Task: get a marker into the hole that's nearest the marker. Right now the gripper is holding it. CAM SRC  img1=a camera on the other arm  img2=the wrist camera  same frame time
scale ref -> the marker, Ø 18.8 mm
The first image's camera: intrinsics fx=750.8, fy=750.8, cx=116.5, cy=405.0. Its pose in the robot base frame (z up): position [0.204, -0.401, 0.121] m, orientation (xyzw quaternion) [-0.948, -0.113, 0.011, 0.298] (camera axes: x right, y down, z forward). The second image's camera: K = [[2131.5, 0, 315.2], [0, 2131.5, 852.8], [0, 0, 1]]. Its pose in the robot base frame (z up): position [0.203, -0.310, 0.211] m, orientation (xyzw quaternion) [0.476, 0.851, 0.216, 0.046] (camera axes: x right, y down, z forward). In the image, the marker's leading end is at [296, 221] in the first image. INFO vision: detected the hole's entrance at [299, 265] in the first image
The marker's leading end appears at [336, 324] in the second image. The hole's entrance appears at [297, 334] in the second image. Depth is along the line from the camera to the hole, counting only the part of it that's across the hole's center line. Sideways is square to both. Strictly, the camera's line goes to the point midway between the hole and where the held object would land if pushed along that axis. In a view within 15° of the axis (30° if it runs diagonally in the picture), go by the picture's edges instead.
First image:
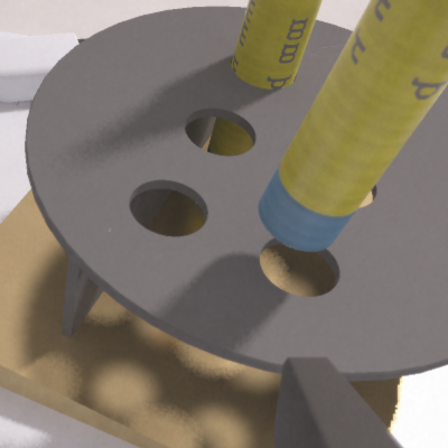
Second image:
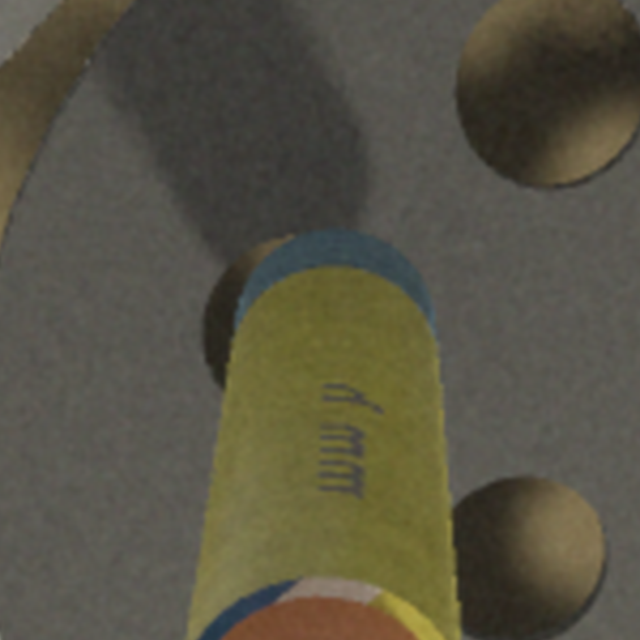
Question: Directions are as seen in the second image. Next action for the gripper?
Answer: Swing the marker's tail end 4.8° right and 5.0° up in the image, pivoting on its leading end. Shift the marker 3 mm left and 4 mm down in the image. Then guide it straight in.
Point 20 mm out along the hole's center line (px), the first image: [331, 200]
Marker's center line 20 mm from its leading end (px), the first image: [340, 152]
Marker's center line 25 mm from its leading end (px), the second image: [332, 424]
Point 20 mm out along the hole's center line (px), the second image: [309, 390]
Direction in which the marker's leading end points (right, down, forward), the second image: [0.02, -0.54, 0.84]
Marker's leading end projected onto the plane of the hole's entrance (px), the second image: [327, 294]
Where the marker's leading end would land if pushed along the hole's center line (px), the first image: [279, 258]

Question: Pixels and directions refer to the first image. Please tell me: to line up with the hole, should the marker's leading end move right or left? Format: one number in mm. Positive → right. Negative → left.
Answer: 5

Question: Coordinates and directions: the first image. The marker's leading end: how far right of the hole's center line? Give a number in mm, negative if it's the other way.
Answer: -5
